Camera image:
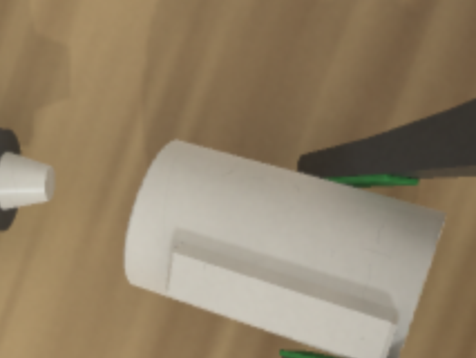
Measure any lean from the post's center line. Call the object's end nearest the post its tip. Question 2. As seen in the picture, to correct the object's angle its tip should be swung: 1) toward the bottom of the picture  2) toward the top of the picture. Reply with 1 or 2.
1
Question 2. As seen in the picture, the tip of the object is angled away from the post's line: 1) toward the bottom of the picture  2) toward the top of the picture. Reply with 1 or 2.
2
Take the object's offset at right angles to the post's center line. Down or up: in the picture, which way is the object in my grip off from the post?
down
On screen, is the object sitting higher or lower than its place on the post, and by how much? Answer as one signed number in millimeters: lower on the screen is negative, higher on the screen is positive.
-2.6 mm
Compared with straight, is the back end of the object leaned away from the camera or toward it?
Toward the camera
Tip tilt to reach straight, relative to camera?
7° toward the camera.
